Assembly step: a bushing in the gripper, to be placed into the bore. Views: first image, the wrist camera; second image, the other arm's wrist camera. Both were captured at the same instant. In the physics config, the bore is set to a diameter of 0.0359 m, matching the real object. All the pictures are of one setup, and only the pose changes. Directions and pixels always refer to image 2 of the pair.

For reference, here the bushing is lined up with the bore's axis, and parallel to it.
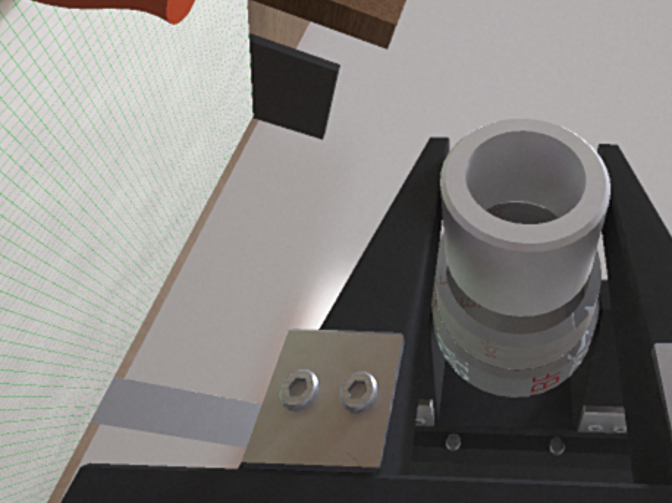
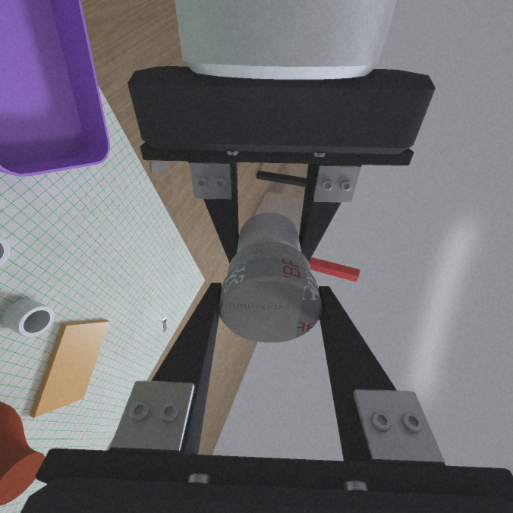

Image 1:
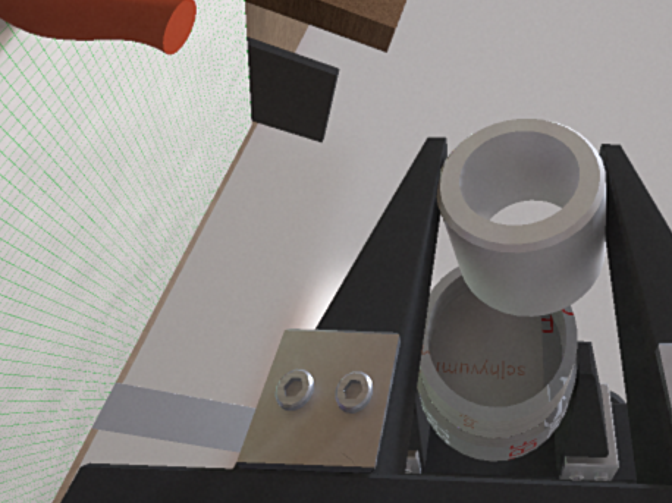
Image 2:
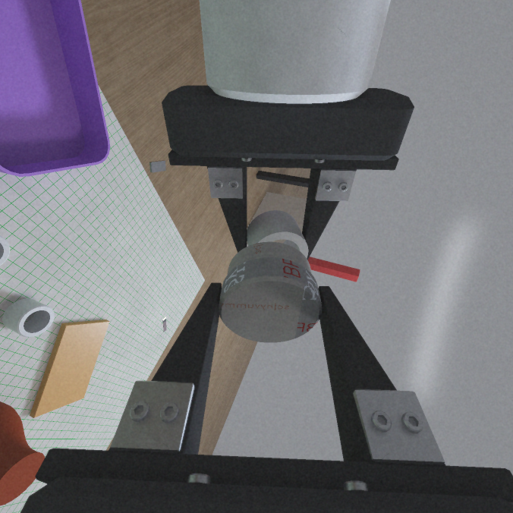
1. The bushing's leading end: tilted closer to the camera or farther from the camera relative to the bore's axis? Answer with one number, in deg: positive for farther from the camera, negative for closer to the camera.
1

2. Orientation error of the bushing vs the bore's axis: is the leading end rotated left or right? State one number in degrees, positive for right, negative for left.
9

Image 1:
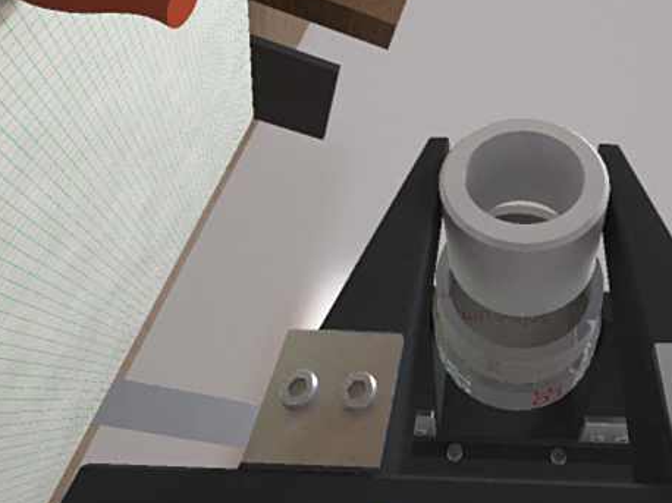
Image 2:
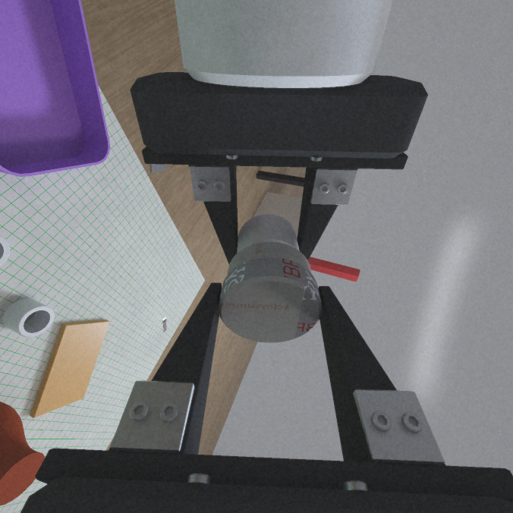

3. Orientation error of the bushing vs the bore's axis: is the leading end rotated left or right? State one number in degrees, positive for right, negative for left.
2

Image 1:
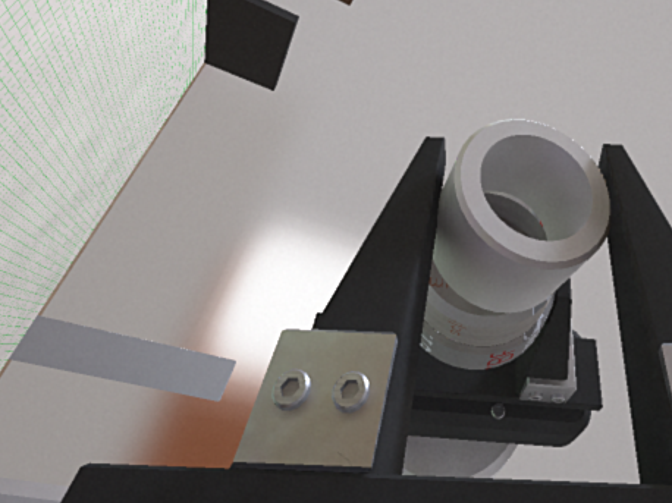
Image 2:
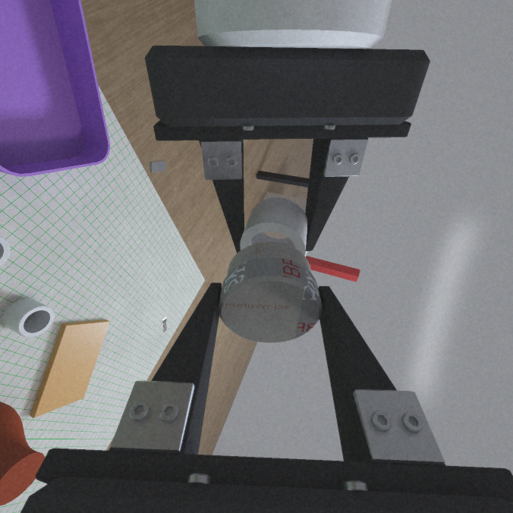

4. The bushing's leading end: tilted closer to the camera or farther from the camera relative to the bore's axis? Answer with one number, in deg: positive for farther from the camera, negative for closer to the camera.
3

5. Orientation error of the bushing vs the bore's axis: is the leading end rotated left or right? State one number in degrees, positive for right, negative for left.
-9

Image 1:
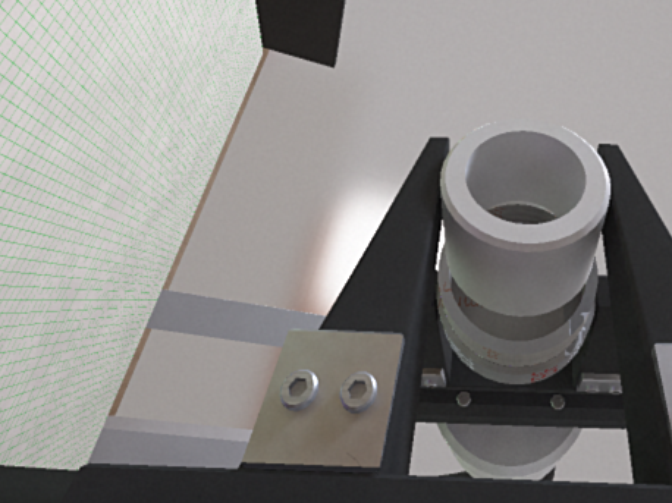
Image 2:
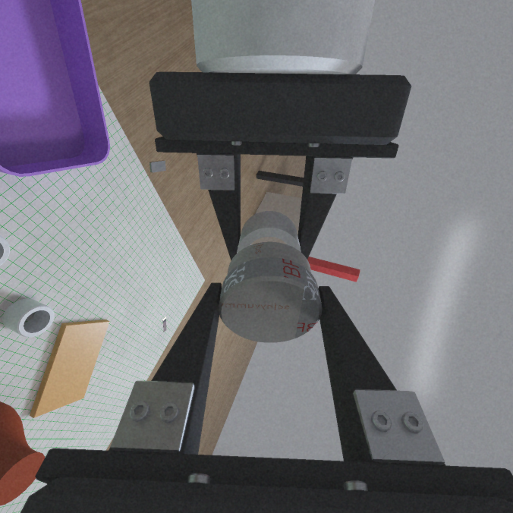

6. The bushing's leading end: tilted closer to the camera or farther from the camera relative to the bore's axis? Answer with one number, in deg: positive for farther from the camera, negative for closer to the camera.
-9

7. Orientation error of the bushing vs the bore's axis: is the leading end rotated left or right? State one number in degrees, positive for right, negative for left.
-1
